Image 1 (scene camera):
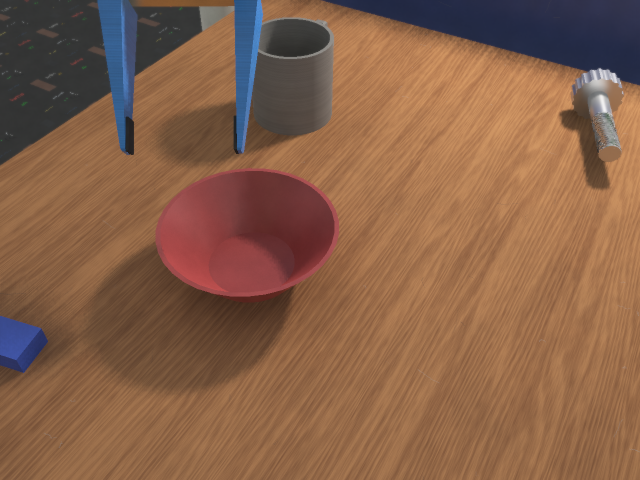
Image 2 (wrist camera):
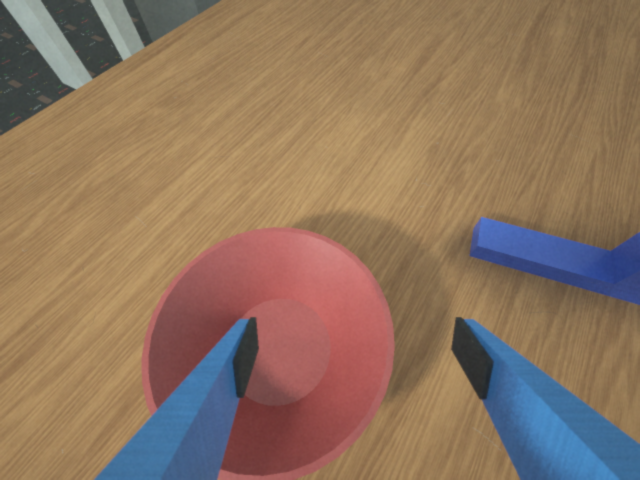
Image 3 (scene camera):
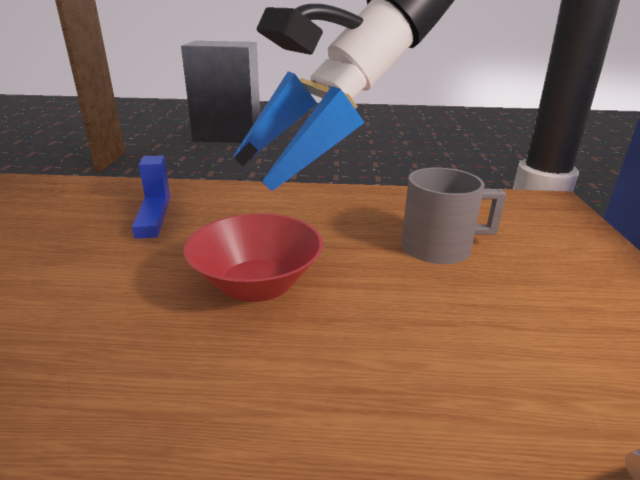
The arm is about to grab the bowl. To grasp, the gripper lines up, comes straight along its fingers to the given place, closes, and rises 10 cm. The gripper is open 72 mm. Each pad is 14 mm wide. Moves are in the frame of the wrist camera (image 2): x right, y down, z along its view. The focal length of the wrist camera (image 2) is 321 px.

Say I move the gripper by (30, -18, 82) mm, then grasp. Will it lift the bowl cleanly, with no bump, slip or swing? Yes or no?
No
